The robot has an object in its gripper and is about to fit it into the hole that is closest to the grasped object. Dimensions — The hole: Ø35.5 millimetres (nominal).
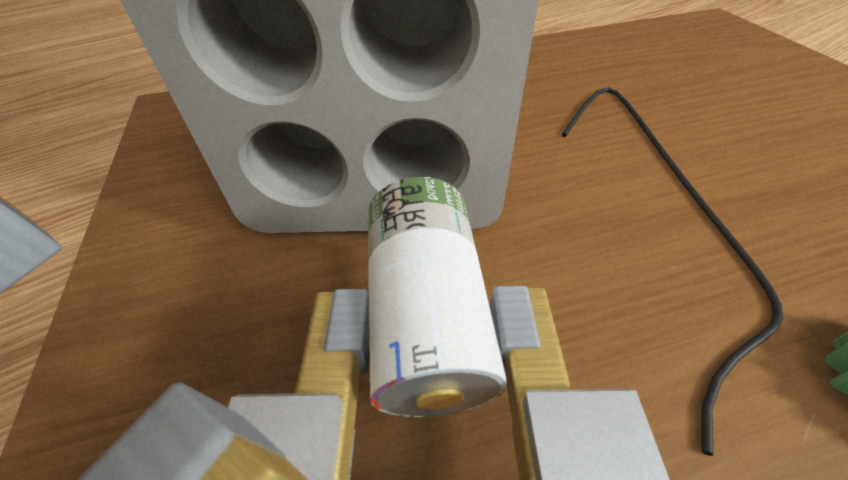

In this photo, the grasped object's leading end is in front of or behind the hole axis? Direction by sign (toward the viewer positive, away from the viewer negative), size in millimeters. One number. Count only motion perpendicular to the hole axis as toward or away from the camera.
-2.6
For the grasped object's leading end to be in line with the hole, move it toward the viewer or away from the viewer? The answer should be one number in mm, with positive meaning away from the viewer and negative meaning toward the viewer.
-2.6
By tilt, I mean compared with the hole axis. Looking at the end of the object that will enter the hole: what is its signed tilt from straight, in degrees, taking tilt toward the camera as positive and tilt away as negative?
2.2°
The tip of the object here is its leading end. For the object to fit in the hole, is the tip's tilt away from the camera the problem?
No
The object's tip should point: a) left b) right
b
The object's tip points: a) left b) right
a
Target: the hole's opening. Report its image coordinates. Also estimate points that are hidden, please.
x=416, y=165
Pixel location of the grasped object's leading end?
x=416, y=213
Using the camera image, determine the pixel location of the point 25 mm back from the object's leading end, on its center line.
x=424, y=273
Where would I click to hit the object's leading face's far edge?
x=416, y=243
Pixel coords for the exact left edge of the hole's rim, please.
x=368, y=165
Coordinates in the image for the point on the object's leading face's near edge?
x=417, y=176
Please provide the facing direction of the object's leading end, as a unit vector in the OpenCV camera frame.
[-0.10, -0.77, 0.63]
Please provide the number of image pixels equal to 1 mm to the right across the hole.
2.7
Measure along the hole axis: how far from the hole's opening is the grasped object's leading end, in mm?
22.5 mm
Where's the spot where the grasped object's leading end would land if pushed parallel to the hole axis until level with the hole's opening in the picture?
x=417, y=171
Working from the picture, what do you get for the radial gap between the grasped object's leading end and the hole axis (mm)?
2.6
